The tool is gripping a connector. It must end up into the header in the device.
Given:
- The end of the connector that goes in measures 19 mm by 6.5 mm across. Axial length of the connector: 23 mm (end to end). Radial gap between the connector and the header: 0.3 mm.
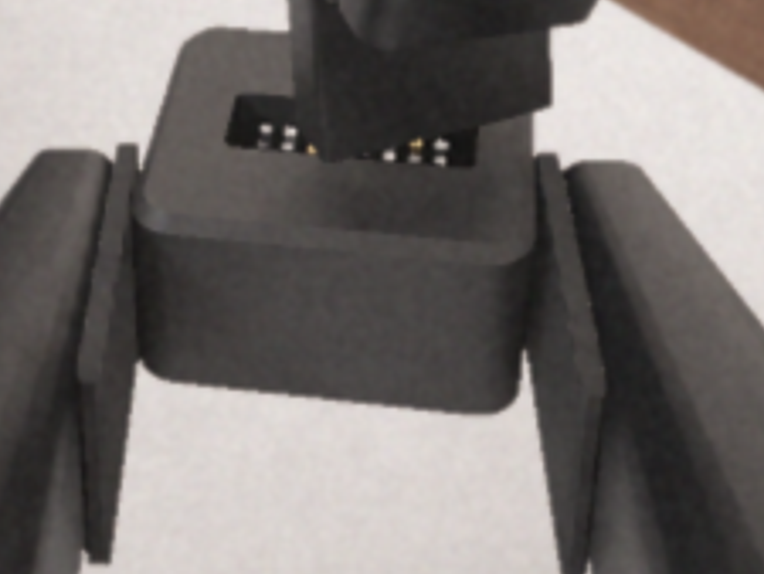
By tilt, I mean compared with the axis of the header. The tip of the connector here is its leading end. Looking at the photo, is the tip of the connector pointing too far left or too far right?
It's pointing too far right.

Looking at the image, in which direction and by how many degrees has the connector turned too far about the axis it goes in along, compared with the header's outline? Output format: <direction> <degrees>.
counterclockwise 26.2

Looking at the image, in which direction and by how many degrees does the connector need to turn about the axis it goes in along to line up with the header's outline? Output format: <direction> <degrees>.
clockwise 26.2

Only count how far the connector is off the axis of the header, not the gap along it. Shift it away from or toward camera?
Away

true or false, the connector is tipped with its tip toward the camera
true

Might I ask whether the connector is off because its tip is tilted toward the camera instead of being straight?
Yes

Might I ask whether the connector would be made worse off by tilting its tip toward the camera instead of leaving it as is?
Yes

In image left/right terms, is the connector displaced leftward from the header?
No

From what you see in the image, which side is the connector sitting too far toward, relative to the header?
The right
